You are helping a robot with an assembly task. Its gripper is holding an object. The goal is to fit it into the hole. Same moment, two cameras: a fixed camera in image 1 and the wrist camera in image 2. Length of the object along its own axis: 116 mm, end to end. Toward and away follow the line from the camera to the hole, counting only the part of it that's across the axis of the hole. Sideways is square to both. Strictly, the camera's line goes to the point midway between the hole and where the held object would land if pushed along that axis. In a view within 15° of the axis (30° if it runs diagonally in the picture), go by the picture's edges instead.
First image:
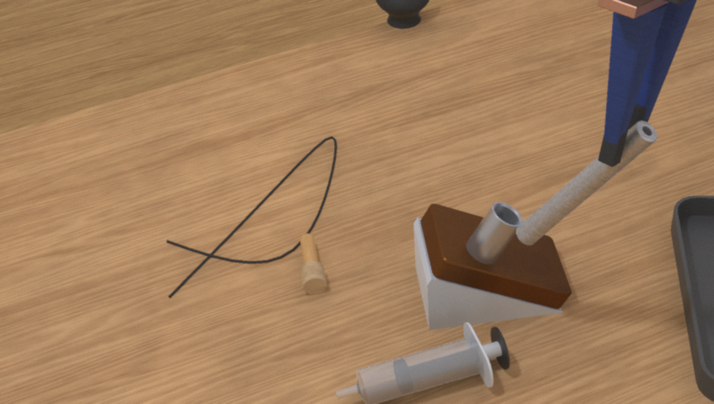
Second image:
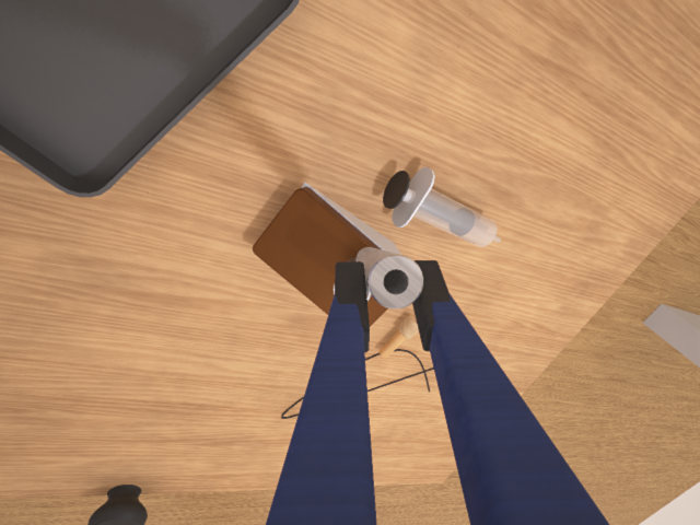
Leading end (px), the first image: (525, 235)
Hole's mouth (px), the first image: (507, 214)
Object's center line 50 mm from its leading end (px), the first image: (574, 193)
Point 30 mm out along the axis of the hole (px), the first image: (531, 179)
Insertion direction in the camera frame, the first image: [-0.42, 0.72, 0.56]
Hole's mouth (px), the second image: (352, 290)
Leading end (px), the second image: (368, 259)
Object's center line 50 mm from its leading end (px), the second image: (375, 265)
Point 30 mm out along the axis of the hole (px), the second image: (344, 310)
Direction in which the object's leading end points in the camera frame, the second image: [-0.01, -0.06, 1.00]
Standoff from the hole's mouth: 3.6 mm
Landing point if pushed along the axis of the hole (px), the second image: (369, 258)
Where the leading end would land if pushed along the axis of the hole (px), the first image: (522, 239)
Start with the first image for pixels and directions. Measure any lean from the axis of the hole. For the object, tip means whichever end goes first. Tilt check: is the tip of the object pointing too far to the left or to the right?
left
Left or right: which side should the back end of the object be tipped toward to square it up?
Left
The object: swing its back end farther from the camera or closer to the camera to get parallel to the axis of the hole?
Farther
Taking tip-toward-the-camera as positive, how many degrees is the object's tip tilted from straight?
-12 degrees
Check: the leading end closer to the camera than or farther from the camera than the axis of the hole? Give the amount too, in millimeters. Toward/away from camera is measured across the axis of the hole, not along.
Closer, 15.1 mm
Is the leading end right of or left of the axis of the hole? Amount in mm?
Right, 16.7 mm
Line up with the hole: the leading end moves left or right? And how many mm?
Left, 16.7 mm
